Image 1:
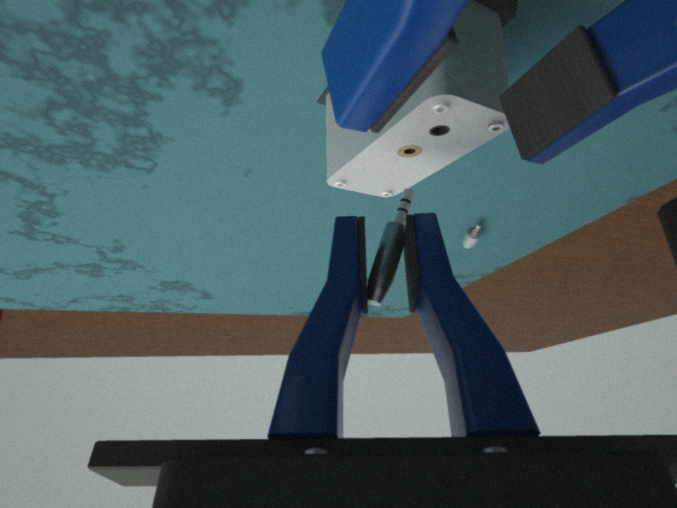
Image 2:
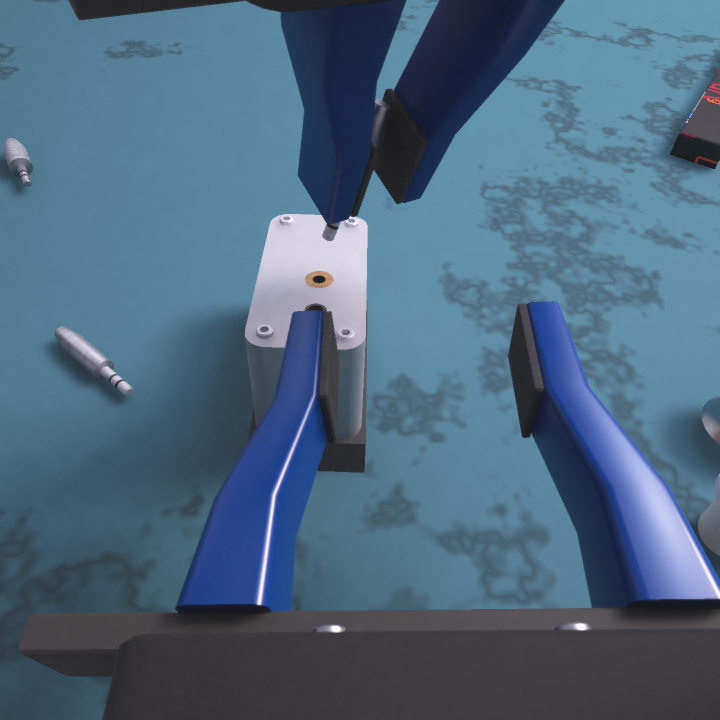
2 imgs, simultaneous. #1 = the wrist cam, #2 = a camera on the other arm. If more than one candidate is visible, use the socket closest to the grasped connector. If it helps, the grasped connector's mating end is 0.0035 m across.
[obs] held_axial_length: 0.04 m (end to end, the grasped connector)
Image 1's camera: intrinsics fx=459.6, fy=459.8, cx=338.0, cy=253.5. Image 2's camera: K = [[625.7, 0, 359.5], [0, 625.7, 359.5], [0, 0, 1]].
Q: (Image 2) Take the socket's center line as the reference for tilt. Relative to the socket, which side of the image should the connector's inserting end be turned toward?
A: Right
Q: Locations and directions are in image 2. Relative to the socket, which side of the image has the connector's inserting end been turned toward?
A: Left
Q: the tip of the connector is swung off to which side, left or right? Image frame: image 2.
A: left
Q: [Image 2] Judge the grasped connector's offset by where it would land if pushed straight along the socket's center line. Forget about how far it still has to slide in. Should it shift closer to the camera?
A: No
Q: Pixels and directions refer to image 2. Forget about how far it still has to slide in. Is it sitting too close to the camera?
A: Yes
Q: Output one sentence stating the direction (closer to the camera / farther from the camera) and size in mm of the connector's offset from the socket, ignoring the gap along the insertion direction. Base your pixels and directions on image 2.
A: The connector is 1.8 mm closer to the camera.
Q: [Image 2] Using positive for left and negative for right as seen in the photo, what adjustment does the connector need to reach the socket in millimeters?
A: +2.5 mm
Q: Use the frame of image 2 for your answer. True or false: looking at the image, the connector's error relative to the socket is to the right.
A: True
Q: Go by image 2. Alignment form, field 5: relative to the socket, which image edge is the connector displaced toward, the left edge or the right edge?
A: Right edge
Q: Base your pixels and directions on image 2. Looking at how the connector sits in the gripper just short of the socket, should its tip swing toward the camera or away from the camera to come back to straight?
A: Its tip should swing 3° away from the camera.
